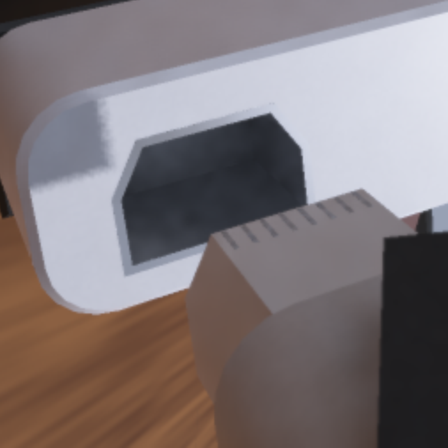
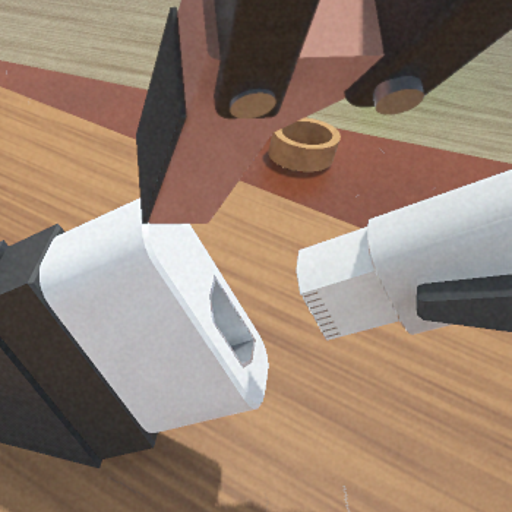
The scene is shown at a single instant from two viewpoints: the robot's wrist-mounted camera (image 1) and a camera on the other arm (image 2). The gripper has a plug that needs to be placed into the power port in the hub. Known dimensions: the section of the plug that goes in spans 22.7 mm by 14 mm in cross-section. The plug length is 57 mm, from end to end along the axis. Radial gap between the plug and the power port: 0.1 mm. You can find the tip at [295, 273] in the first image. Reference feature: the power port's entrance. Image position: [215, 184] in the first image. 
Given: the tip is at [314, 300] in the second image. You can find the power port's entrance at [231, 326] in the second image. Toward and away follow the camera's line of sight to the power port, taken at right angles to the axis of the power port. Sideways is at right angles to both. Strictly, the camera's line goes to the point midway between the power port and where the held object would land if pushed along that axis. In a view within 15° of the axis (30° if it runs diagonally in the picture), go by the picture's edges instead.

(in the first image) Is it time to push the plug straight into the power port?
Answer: Yes. It's lined up and straight, so push it straight in.
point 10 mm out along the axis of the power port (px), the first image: [247, 219]
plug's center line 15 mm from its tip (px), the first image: [369, 357]
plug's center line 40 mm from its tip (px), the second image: [495, 246]
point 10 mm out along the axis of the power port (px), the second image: [267, 315]
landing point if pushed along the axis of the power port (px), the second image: [231, 326]
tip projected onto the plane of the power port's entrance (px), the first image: [215, 184]
